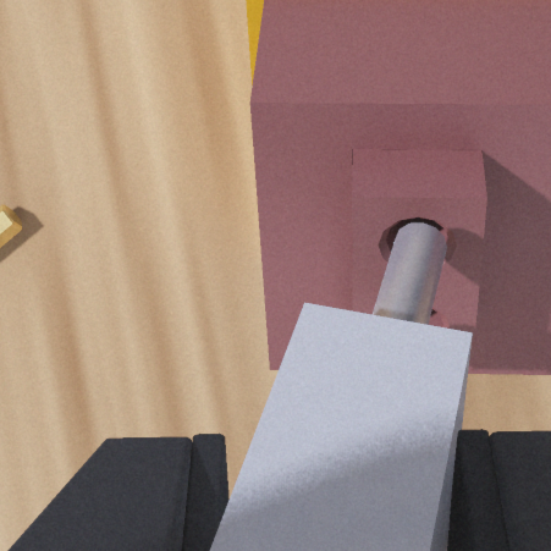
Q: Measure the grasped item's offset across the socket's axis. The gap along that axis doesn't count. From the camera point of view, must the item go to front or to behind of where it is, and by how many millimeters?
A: To behind, 3 mm
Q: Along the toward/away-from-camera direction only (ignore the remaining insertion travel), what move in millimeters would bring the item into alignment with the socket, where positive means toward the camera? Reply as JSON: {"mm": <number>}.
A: {"mm": -3}
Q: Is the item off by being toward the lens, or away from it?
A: Toward the lens, 3 mm.
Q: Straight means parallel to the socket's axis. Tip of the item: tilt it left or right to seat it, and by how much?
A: Left by 11°
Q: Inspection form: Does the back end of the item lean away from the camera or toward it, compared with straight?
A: The back end leans 7° toward the camera.
